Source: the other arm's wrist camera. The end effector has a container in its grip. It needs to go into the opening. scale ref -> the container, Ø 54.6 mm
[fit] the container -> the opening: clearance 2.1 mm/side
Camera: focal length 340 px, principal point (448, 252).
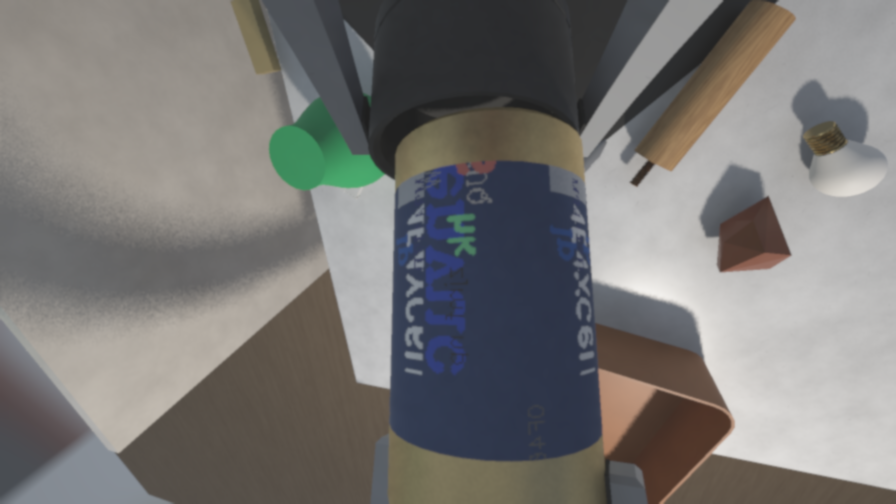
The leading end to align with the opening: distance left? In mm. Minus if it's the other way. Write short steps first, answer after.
Leading end at (486, 155), opening at (471, 158)
Gap along the axis ≈ 2.1 mm
Pushed straight in, it lands at (486, 148)
Its miss has a component of 14.7 px right
Scale that way ≈ 3.18 px/mm
Offset = 14.7 / 3.18 = 4.6 mm
Final answer: 4.6
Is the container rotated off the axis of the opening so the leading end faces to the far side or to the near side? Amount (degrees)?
3° to the near side
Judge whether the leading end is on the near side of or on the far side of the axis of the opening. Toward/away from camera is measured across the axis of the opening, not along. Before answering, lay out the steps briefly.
Leading end at (486, 155), opening at (471, 158)
Gap along the axis ≈ 2.1 mm
Pushed straight in, it lands at (486, 148)
Its miss has a component of 9.4 px to the near side
Scale that way ≈ 1.54 px/mm
Offset = 9.4 / 1.54 = 6.1 mm
Final answer: Near side
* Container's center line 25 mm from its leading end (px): (488, 235)
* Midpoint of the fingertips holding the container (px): (493, 449)
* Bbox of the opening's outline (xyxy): [379, 101, 566, 192]
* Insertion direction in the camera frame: [0.01, -0.98, 0.20]
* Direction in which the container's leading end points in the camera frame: [0.00, -0.99, 0.16]
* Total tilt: 3°
